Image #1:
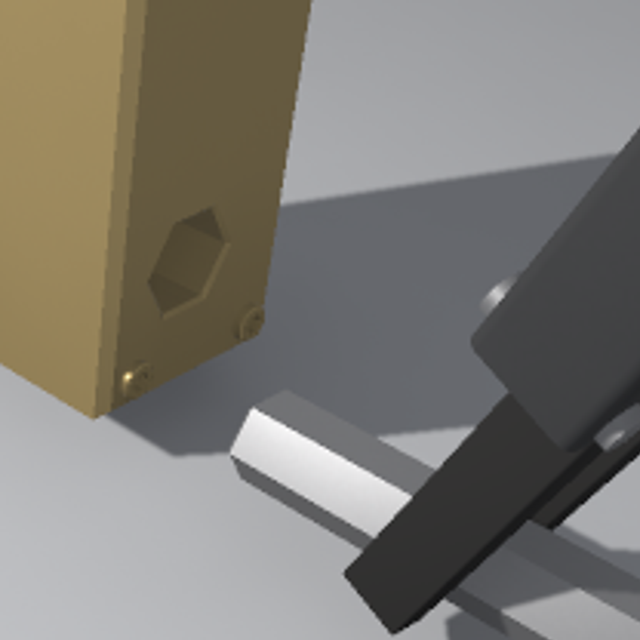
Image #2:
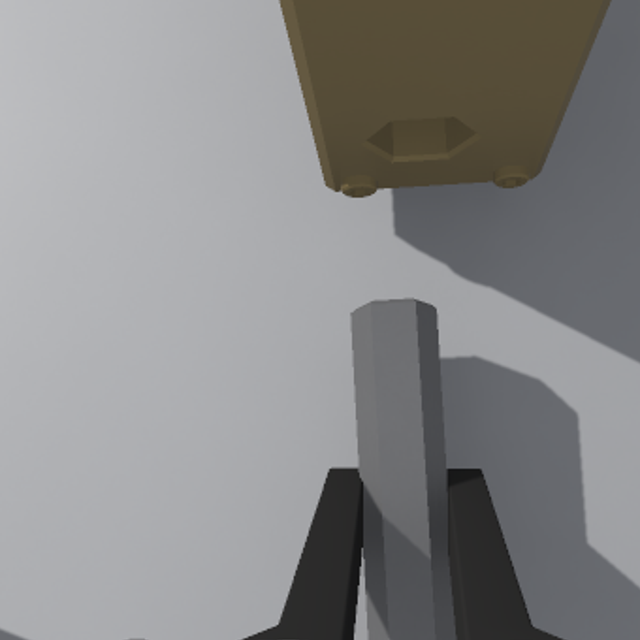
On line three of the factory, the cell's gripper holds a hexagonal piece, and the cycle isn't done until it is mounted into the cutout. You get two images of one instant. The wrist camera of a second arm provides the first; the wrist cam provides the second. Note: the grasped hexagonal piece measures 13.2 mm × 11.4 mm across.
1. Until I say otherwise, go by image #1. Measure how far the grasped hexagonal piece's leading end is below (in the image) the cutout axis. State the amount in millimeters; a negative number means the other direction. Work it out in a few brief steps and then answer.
Tip at [258, 432], cutout at [189, 263]
Gap along the axis ≈ 19.5 mm
Pushed straight in, it lands at [153, 372]
Its miss has a component of 114.0 px toward the bottom of the picture
Scale that way ≈ 7.5 px/mm
Offset = 114.0 / 7.5 = 15.2 mm
=> +15.2
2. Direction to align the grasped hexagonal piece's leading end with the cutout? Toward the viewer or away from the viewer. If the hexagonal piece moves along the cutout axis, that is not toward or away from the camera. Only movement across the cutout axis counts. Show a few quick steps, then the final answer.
Image #1: tip at [258, 432], cutout at [189, 263]
Image #2: tip at [393, 306], cutout at [421, 141]
Let g be the gap along the axis, d the offset away from image #1's camera, and s the offset downward in image #1
s ≈ 15.2 mm
In image #1 it looks 18.7 mm out along the axis: 0.83 g + 0.56 d - 0.02 s = 18.7
In image #2 it looks -5.8 mm across the axis (right is positive): 0.77 d - 0.64 s = -5.8
Solving: g = 19.5 mm, d = 5.1 mm
=> toward
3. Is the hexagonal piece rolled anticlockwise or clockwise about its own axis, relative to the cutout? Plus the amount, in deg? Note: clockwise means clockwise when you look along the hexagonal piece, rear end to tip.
0 degrees
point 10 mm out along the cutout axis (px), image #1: [245, 290]
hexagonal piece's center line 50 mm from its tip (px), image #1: [590, 619]
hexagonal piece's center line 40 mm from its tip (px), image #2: [408, 570]
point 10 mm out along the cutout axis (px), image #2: [425, 212]
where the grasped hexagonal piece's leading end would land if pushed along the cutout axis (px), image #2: [386, 181]
